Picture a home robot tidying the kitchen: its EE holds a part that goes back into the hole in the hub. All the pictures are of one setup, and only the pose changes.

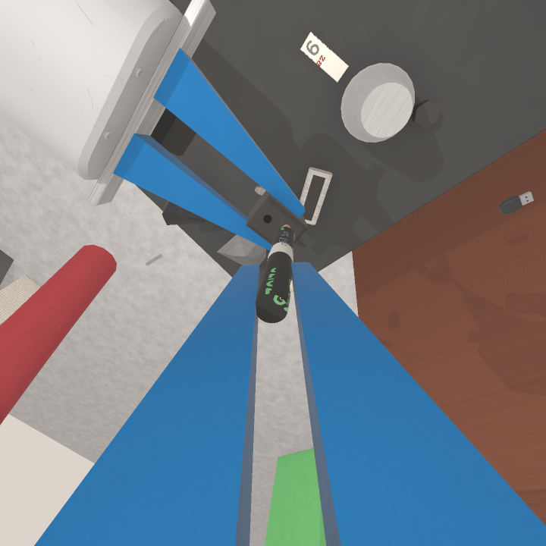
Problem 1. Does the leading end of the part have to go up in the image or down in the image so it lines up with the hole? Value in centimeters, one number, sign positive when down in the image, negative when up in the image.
-0.05

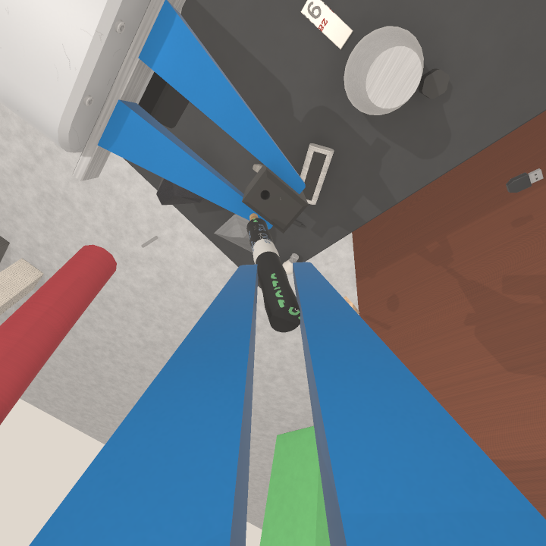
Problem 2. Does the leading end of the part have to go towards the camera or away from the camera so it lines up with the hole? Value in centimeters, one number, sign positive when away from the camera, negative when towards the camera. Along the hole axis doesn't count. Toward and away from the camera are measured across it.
-0.87

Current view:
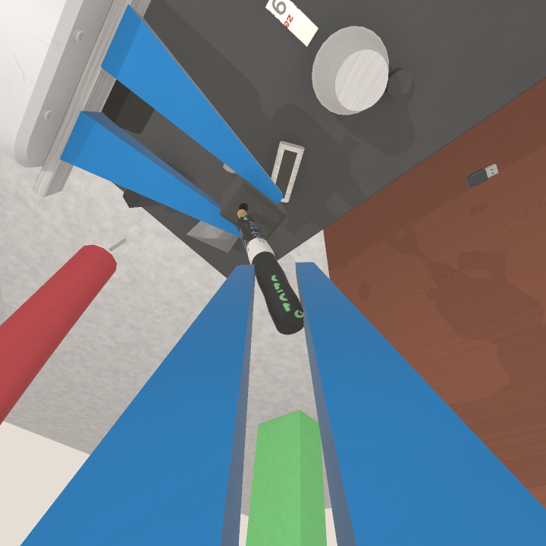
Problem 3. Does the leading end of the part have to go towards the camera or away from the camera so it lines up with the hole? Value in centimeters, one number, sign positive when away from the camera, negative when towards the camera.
-0.02

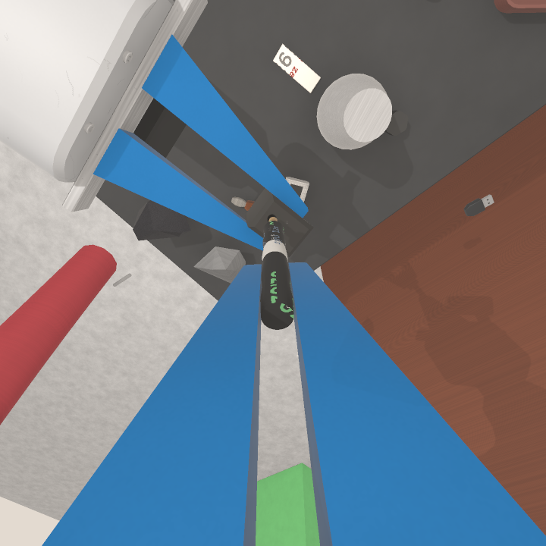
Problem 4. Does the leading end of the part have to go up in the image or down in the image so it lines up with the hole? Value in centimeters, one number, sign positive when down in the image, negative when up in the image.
0.01
